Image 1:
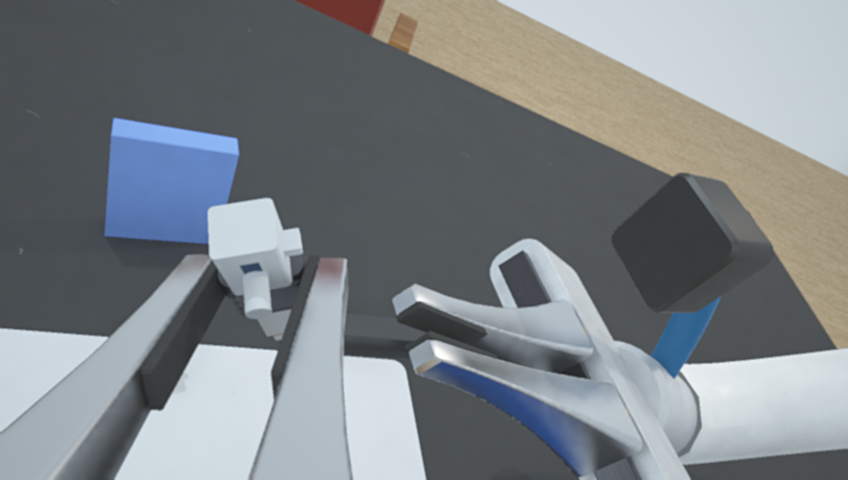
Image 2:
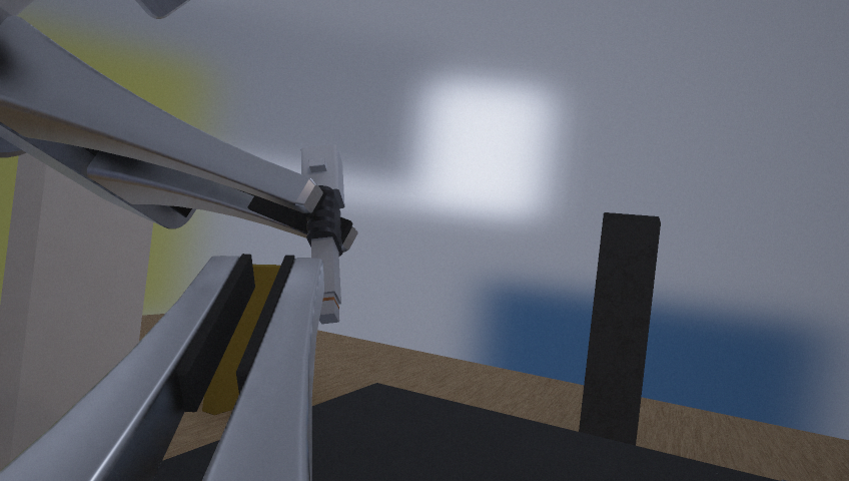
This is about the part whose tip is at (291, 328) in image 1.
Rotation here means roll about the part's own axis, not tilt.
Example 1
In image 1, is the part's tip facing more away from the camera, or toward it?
away

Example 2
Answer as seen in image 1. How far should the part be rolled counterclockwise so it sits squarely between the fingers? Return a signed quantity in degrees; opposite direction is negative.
-13
